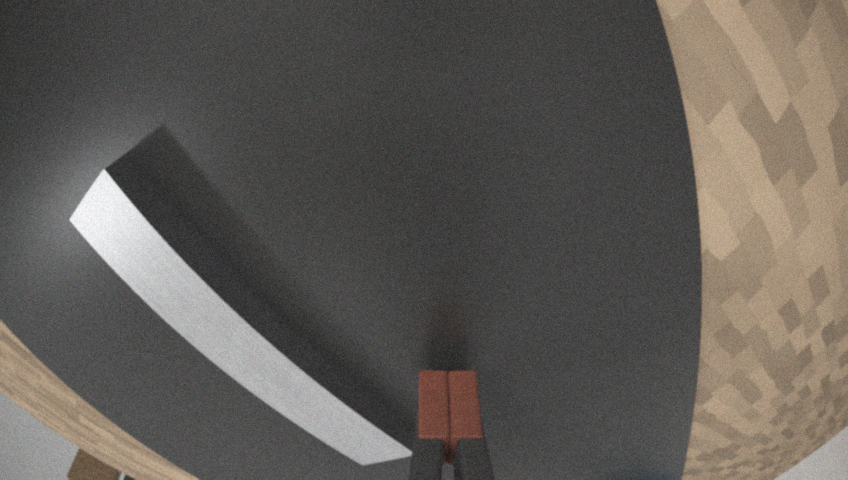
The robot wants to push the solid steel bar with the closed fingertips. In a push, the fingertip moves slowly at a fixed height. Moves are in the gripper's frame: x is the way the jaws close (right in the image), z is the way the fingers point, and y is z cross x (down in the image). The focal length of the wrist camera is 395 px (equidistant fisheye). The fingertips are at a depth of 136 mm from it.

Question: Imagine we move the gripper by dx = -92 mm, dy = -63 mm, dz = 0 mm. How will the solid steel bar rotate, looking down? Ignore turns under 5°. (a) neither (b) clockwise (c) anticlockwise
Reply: c
